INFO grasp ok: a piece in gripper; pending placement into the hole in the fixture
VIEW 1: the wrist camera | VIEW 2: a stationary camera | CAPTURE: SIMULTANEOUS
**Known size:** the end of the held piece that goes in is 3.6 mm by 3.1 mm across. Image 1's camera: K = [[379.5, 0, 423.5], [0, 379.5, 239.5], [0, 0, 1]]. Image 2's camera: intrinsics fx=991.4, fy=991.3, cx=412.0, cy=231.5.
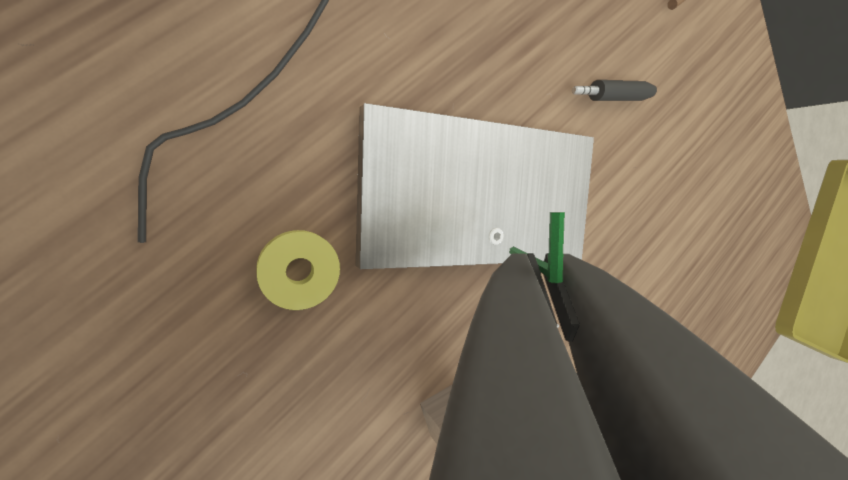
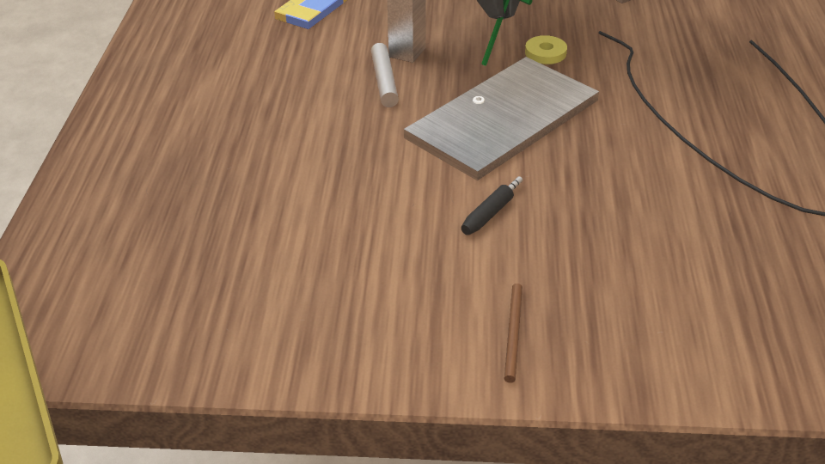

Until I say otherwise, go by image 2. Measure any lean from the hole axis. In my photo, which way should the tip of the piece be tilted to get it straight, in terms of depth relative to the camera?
Away from the camera
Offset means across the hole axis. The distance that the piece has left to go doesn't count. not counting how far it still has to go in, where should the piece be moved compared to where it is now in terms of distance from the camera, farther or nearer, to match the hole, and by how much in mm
nearer, 6.9 mm
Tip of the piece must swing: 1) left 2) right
2
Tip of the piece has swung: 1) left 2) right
1
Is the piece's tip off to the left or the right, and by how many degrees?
The left, 17.0°
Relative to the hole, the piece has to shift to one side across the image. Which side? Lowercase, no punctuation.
left
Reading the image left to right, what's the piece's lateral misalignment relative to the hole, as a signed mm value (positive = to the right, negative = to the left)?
+2.2 mm
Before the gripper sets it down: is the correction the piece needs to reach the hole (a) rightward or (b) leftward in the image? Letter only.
b
